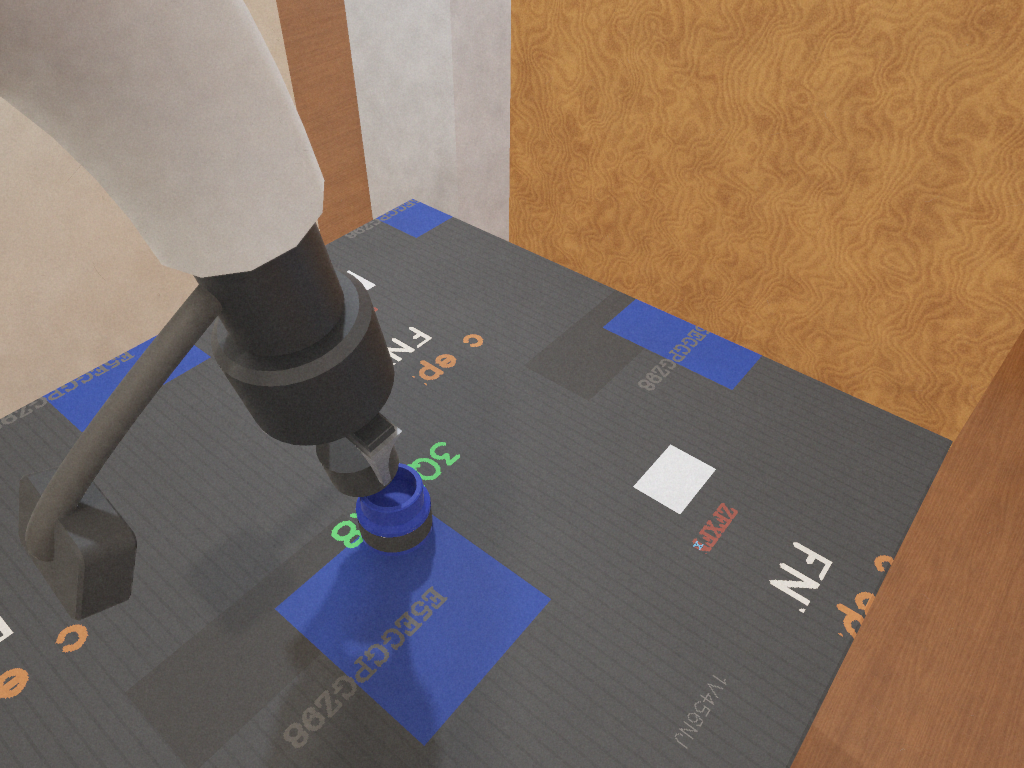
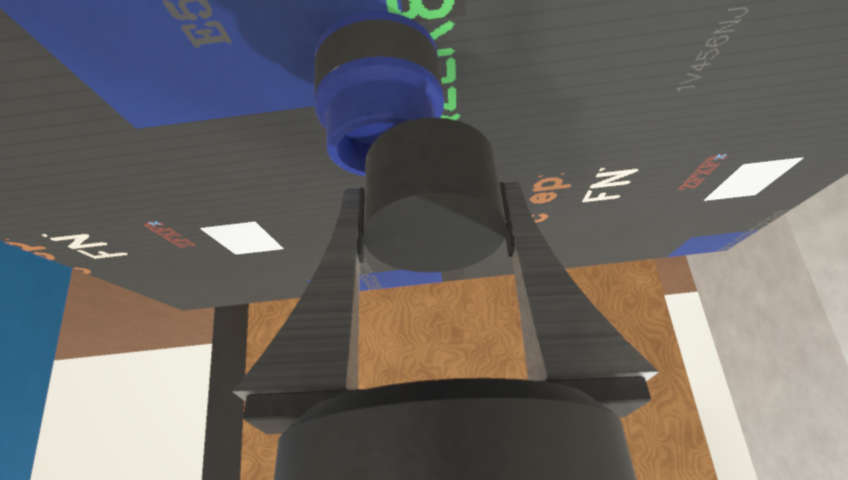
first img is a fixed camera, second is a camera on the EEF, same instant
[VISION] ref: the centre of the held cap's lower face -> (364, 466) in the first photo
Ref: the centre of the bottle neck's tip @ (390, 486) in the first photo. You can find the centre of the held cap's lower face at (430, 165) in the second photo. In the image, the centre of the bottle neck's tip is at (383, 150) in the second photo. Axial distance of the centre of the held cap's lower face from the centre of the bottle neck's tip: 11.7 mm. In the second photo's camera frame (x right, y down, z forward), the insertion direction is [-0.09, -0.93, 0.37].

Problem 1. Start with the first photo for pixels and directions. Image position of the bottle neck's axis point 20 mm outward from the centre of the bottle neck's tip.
(387, 465)
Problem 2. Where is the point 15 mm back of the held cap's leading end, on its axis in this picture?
(358, 453)
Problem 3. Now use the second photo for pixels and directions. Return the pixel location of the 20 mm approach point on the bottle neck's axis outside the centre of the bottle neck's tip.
(386, 199)
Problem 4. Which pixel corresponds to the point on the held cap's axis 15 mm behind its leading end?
(432, 200)
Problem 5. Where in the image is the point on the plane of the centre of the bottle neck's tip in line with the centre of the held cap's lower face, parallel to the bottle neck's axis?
(427, 137)
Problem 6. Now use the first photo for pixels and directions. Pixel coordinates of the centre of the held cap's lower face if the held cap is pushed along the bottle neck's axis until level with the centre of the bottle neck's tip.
(366, 478)
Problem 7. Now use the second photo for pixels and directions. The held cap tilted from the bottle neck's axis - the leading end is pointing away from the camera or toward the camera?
away
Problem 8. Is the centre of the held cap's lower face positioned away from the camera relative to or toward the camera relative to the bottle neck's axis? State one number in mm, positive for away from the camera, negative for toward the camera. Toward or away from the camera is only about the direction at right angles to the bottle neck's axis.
-6.2
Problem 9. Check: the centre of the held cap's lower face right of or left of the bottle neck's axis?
right
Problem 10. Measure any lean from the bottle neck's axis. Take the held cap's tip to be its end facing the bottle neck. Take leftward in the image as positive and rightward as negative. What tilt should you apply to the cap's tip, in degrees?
3°
